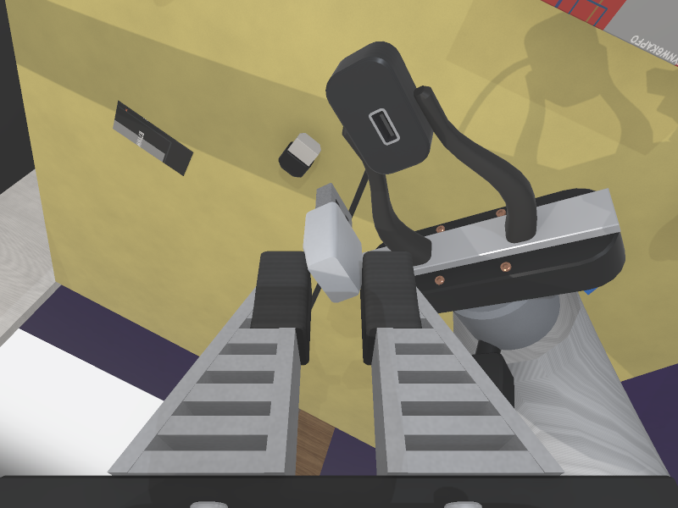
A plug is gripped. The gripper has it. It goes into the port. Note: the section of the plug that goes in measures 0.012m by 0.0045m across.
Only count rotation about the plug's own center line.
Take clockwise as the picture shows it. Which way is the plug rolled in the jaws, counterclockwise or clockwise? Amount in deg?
27° counterclockwise
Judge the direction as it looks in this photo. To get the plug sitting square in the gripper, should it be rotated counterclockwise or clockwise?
clockwise
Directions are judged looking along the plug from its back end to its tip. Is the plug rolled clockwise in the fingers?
no
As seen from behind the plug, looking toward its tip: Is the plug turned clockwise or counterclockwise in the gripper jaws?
counterclockwise
